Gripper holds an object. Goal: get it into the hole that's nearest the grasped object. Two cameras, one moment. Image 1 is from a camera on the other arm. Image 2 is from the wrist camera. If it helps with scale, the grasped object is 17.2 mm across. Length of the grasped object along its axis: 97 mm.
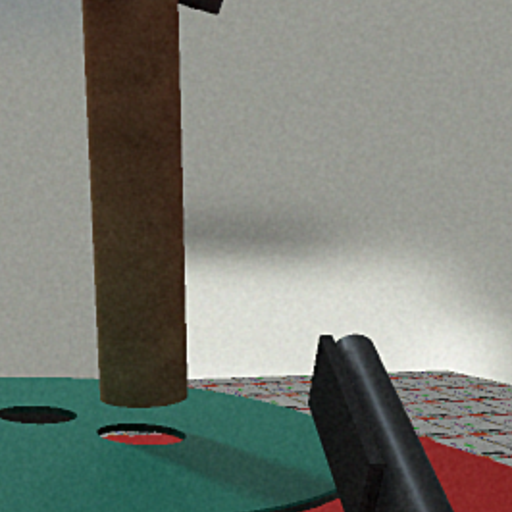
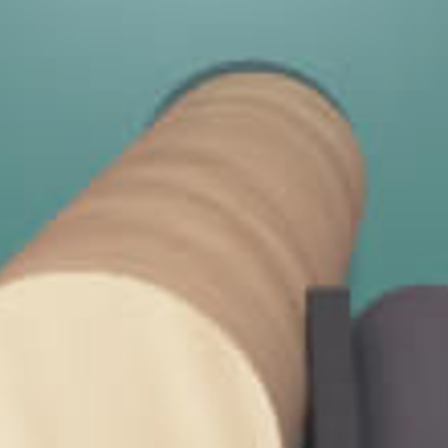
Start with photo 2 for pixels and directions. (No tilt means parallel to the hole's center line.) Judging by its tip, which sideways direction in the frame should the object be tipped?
Left
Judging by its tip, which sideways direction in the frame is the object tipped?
Right
